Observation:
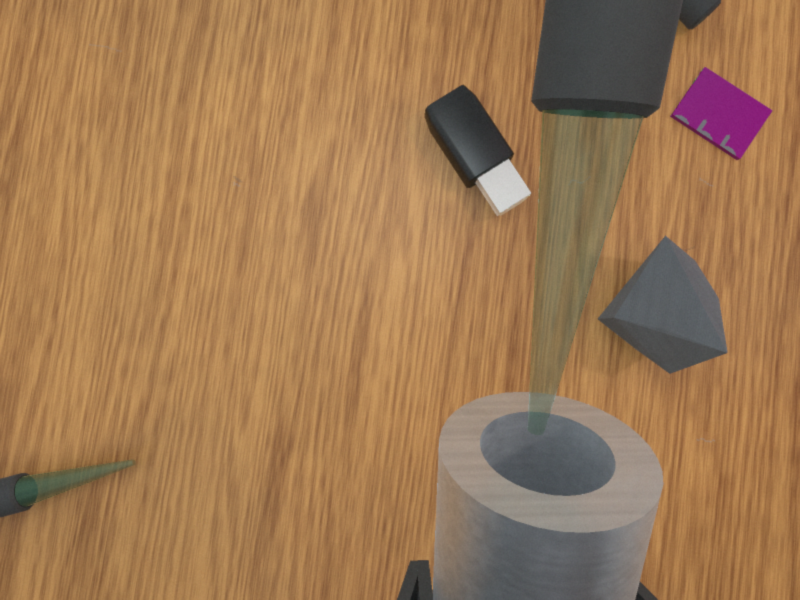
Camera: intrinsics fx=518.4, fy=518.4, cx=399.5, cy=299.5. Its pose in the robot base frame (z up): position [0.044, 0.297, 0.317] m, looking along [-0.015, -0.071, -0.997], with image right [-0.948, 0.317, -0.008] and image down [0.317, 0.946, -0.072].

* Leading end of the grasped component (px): (535, 430)
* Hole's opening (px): (545, 448)
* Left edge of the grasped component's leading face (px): (527, 428)
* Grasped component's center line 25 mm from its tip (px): (566, 253)
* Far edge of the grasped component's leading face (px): (536, 426)
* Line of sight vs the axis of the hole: 54°
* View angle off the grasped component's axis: 61°
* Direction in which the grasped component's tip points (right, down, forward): [-0.08, 0.95, 0.30]
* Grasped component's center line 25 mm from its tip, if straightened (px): (557, 257)
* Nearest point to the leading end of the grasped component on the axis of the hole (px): (547, 436)
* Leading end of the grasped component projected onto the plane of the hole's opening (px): (534, 443)
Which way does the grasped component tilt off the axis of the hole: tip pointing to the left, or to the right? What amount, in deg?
2° left
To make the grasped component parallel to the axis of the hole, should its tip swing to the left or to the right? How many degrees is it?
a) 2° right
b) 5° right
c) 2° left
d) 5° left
a
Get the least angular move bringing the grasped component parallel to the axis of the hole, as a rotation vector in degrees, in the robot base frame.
[-4, 3, 4]
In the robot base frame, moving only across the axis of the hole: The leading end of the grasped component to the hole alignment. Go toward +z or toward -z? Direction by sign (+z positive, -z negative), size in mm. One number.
1.0
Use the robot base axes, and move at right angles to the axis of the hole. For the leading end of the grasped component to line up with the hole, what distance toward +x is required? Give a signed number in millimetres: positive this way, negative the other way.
-1.1
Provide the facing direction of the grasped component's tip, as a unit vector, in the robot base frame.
[0.37, 0.85, -0.36]
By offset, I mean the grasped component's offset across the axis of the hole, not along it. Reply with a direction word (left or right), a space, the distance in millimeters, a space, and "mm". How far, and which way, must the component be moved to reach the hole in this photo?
right 1.6 mm
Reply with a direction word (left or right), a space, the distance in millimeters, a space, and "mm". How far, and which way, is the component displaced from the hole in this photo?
left 1.6 mm
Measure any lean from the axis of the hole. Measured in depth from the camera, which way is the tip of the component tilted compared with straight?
Toward the camera
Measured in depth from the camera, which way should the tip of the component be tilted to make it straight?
Away from the camera
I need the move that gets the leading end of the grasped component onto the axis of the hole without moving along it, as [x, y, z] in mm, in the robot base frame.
[-1.1, 0.9, 1.0]
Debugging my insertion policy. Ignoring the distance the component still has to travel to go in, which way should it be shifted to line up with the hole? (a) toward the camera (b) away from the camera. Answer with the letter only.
a
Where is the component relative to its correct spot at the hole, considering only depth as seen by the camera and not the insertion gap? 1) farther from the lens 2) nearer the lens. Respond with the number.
1
